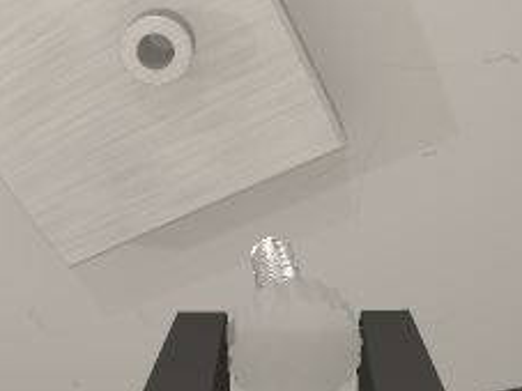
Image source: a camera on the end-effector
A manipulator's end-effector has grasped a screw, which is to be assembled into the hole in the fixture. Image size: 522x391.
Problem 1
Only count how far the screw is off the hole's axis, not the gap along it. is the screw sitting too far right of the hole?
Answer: yes
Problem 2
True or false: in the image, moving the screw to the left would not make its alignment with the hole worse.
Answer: True
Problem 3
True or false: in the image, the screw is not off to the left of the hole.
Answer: True
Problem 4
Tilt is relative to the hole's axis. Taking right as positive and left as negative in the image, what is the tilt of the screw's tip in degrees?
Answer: -3°
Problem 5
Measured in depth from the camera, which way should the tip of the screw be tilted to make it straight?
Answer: Toward the camera
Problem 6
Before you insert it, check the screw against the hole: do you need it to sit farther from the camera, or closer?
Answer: Closer
